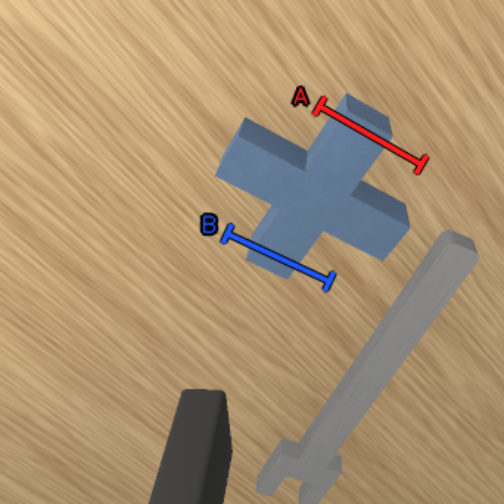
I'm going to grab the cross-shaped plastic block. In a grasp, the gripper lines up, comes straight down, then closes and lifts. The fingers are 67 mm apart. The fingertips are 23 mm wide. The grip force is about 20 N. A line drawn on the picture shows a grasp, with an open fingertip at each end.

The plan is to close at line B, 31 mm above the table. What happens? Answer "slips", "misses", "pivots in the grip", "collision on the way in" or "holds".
misses
